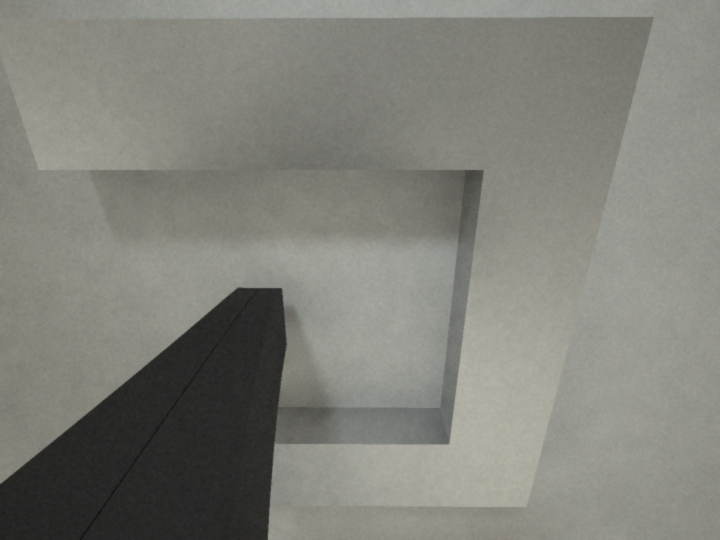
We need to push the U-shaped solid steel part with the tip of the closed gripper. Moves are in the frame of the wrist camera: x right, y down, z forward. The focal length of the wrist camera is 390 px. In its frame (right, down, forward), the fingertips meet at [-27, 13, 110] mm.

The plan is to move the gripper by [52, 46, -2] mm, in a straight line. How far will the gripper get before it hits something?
All the way

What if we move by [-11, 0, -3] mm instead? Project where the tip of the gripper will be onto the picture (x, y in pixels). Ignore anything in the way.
[220, 315]

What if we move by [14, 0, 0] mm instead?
[312, 314]

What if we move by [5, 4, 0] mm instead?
[281, 329]

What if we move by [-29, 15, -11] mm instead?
[140, 379]

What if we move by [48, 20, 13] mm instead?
[424, 374]

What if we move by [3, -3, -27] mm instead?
[248, 316]
